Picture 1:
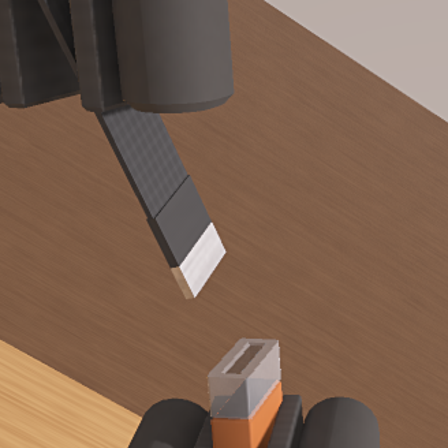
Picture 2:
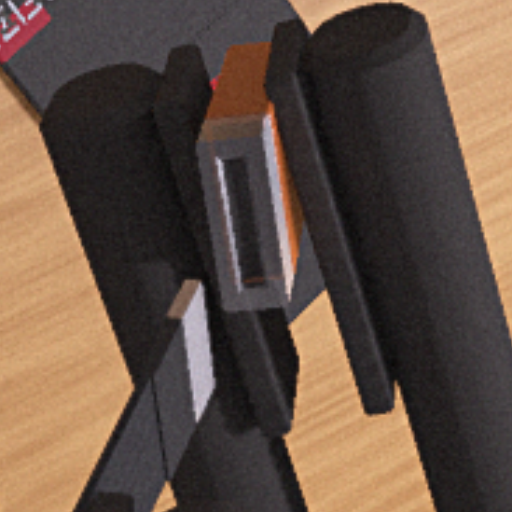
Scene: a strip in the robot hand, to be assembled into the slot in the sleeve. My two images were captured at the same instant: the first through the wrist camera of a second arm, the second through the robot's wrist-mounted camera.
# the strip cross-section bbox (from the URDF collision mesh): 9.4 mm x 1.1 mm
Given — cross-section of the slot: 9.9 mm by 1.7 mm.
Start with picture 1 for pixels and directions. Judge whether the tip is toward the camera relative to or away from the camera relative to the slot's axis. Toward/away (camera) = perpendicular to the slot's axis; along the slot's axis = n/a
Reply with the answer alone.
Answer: toward
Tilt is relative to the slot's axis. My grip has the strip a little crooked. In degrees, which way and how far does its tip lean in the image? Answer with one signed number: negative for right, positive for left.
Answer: -19°
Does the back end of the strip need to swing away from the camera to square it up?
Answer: Yes
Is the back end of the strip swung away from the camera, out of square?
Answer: No
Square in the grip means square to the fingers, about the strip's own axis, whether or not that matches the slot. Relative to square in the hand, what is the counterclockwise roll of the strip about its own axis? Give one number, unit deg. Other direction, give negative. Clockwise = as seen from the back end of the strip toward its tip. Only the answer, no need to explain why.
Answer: +2
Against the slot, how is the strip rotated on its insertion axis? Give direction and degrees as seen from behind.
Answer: Clockwise 7°
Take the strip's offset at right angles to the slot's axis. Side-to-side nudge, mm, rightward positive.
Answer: 3.5 mm
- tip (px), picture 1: (206, 274)
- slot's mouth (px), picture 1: (244, 357)
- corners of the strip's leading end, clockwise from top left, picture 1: (217, 253), (225, 251), (194, 297), (185, 299)
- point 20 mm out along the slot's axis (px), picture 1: (231, 188)
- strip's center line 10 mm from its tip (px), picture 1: (168, 196)
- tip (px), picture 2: (200, 333)
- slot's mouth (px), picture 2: (243, 225)
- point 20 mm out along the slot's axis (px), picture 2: (215, 336)
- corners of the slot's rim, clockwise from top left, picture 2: (220, 161), (244, 159), (264, 288), (242, 290)
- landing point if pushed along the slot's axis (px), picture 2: (216, 273)
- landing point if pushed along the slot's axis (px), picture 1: (214, 366)
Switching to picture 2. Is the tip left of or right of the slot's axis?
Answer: left
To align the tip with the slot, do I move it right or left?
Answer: right
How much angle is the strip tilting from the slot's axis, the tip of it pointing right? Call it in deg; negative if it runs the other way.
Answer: +8
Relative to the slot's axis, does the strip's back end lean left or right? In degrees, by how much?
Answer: 8° left
